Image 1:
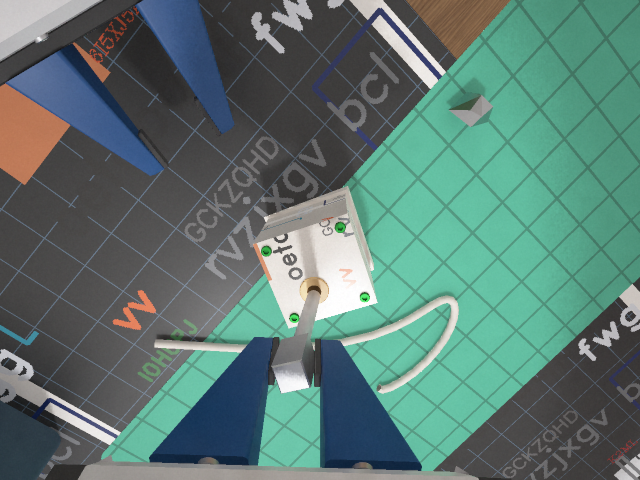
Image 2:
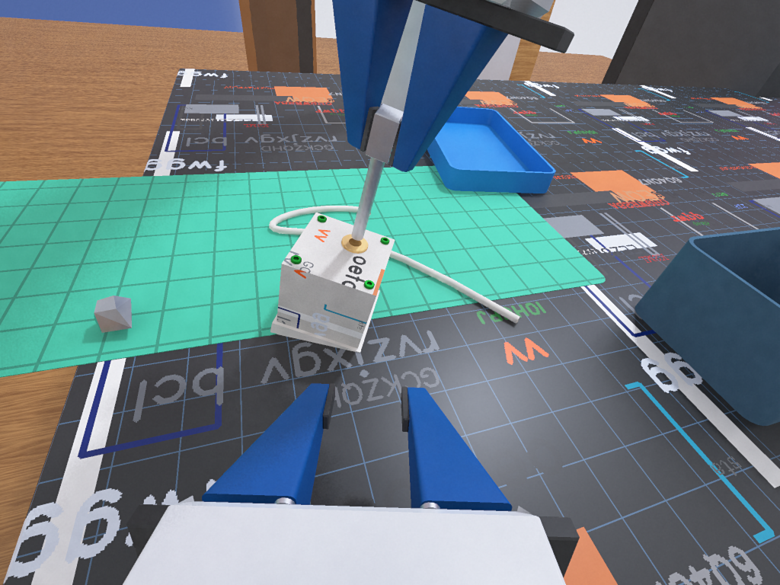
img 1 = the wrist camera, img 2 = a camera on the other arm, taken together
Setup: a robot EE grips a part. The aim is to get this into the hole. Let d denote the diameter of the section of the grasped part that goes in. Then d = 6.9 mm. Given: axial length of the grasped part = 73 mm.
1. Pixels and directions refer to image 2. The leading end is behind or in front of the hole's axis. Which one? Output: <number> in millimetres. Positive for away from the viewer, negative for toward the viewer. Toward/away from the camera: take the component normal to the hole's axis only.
0.6
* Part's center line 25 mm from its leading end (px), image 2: x=366, y=201
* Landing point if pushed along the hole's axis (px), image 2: x=355, y=241
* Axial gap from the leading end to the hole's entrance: 4.2 mm
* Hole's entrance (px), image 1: x=314, y=291
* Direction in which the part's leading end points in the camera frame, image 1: [0.09, -0.24, 0.97]
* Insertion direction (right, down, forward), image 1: [0.04, -0.32, 0.95]
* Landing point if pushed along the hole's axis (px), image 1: x=314, y=292
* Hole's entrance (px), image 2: x=355, y=242
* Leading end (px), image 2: x=357, y=236
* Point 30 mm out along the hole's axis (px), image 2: x=366, y=197
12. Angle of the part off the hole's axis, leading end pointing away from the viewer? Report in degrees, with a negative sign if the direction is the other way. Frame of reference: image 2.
5.9
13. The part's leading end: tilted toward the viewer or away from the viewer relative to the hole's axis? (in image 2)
Away
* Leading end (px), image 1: x=313, y=296
